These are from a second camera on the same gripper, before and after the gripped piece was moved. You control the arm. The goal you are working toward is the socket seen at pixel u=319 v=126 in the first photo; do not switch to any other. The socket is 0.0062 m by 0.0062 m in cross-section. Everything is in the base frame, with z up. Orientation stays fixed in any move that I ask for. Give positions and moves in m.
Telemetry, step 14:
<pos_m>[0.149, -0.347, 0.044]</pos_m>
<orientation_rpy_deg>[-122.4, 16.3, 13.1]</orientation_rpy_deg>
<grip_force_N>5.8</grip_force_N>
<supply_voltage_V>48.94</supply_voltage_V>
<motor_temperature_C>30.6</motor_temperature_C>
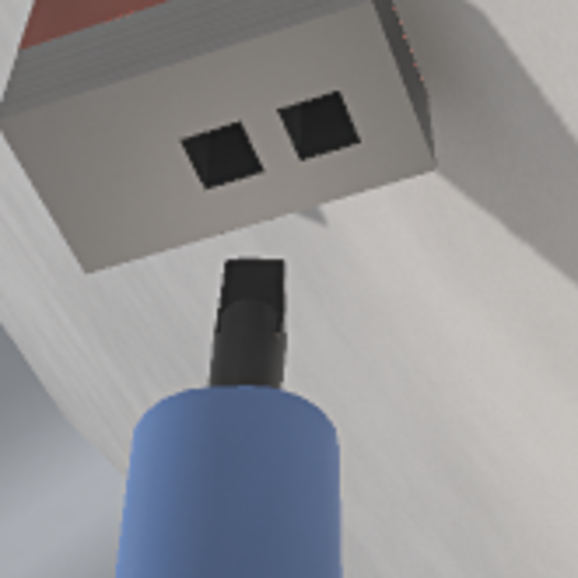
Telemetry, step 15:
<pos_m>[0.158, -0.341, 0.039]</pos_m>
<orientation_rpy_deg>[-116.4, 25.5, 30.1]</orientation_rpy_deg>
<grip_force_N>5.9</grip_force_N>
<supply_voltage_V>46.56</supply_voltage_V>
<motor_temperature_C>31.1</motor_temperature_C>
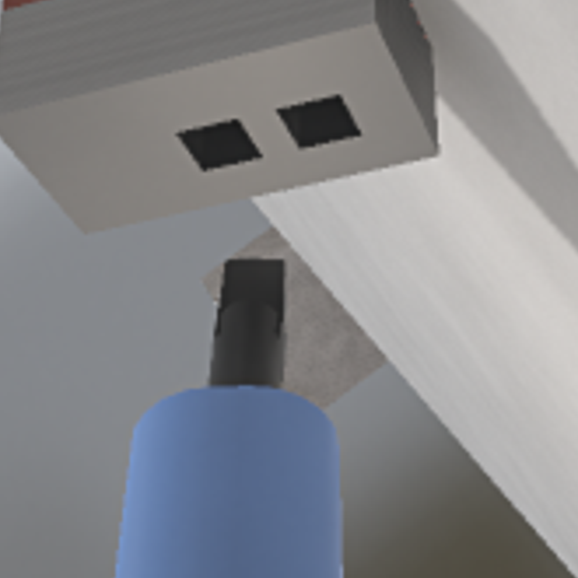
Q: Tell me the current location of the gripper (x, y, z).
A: [0.158, -0.341, 0.039]
